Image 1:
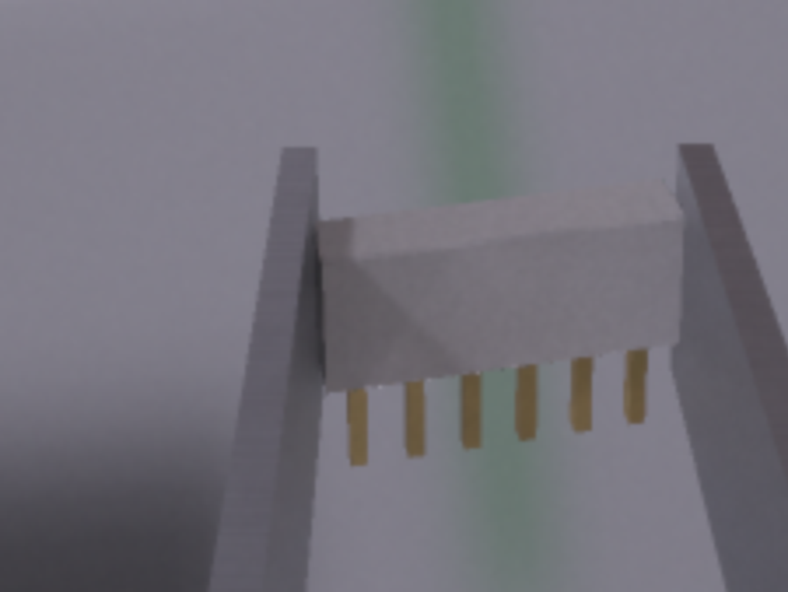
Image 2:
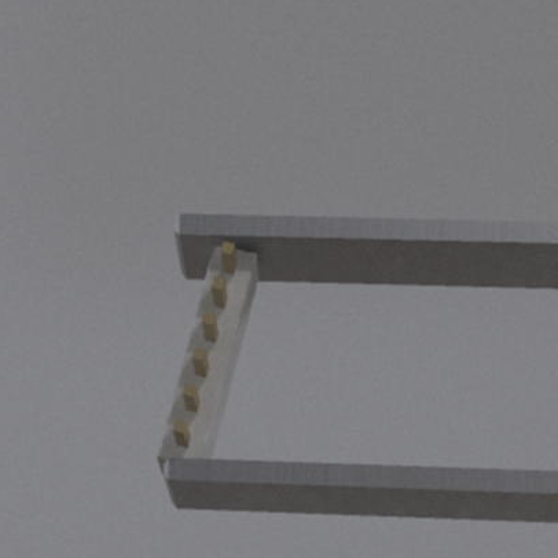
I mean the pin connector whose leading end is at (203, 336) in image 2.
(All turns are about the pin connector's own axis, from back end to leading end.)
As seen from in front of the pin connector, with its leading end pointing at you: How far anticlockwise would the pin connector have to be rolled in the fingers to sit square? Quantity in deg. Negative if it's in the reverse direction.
+12
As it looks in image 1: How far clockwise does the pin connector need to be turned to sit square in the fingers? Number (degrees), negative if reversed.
+12
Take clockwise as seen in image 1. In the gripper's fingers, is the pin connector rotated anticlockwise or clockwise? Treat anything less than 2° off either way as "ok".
Anticlockwise
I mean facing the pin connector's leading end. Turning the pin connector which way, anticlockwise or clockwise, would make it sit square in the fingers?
Anticlockwise
